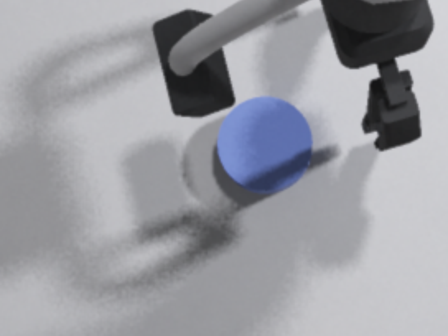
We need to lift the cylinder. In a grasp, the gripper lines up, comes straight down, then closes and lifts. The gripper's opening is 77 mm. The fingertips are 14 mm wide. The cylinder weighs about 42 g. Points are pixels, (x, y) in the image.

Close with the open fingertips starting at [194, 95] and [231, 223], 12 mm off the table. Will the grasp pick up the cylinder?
No
